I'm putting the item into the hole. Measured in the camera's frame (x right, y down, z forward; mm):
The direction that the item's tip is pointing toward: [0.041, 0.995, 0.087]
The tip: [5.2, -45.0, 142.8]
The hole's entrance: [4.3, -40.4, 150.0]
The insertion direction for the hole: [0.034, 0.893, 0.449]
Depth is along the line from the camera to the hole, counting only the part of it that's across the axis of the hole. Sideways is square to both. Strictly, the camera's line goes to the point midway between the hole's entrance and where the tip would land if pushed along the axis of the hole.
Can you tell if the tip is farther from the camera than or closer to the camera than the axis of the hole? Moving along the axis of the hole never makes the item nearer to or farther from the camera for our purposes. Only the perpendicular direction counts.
closer
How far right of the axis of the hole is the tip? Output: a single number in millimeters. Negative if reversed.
1.2
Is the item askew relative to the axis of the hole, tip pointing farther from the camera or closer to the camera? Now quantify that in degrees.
closer, 22°
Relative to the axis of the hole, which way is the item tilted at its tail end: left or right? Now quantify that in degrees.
left, 1°
